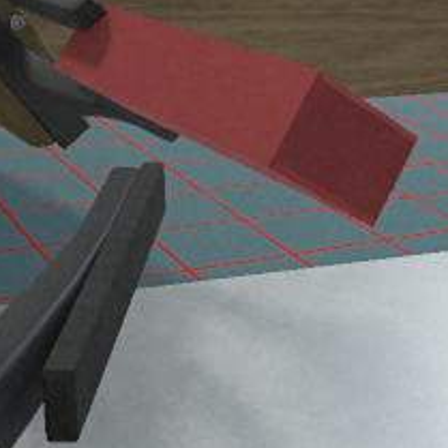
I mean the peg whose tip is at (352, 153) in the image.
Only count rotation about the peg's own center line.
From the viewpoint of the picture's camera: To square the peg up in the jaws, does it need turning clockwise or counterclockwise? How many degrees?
clockwise, 19°
